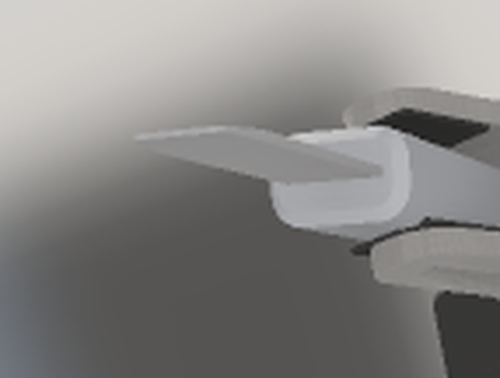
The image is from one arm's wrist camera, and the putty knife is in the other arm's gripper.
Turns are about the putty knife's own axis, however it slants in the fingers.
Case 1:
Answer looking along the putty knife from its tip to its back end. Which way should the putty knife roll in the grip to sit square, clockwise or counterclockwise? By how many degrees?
Counterclockwise, 11 degrees
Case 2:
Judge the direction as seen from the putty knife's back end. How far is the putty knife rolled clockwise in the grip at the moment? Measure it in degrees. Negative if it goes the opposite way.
-11
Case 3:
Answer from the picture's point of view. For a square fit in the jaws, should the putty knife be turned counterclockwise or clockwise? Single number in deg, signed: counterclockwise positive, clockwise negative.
11
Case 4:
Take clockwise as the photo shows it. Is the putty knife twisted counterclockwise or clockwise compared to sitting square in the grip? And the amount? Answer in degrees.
Clockwise, 11 degrees
